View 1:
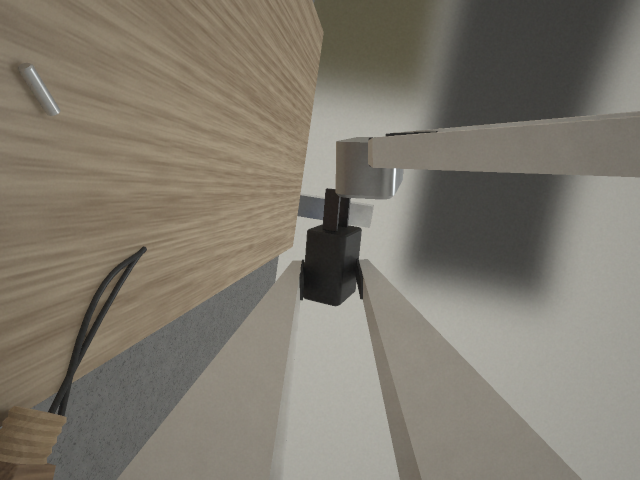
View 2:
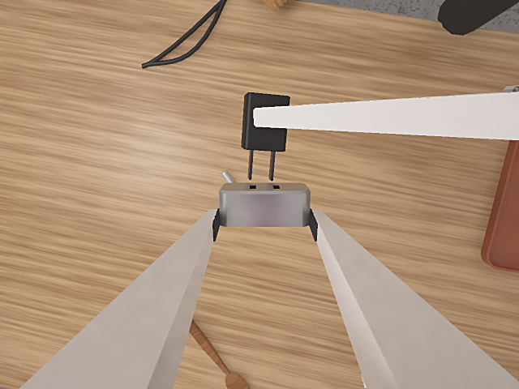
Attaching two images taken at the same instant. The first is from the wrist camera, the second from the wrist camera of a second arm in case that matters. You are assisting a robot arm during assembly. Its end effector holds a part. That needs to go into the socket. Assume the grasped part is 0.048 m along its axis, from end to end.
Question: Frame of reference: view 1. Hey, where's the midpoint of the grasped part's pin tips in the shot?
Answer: (339, 188)
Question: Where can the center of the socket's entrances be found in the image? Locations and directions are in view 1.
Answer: (374, 188)
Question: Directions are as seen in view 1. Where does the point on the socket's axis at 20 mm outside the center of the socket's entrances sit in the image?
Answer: (372, 236)
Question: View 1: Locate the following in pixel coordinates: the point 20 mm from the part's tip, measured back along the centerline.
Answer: (335, 234)
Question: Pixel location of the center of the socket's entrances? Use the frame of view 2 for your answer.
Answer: (264, 187)
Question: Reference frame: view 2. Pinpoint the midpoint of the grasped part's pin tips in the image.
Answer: (260, 179)
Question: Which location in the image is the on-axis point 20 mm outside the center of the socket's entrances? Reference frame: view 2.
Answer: (264, 150)
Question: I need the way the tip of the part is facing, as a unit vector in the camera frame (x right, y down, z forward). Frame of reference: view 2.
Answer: [-0.08, 0.98, 0.20]
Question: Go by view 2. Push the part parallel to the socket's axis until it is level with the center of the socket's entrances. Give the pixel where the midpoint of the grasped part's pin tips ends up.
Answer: (260, 181)
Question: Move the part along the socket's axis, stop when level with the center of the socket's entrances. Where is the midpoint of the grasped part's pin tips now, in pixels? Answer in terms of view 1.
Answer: (339, 186)
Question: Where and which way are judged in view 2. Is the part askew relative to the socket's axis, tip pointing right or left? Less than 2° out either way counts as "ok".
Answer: left
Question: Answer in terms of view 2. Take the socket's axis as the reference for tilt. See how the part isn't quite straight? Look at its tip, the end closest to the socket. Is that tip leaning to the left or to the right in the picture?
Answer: Left
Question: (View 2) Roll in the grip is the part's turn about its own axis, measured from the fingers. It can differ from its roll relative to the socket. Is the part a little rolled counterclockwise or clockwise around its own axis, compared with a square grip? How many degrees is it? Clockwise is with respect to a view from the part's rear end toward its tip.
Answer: 24° counterclockwise
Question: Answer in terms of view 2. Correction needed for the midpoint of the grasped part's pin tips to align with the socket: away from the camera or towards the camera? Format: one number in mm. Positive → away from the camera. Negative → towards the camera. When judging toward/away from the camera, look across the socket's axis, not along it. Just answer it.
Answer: -15.2
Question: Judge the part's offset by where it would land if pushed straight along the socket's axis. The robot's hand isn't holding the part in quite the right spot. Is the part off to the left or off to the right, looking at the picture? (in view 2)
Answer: It's off to the left.
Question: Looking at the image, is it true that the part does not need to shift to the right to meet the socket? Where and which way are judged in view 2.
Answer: No
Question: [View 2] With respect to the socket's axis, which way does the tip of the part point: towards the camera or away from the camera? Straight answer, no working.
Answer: towards
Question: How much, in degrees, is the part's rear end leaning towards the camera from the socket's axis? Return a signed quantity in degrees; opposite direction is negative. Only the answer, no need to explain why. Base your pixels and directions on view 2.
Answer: -3
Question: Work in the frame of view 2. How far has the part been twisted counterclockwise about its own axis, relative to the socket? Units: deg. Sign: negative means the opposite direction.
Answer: 9
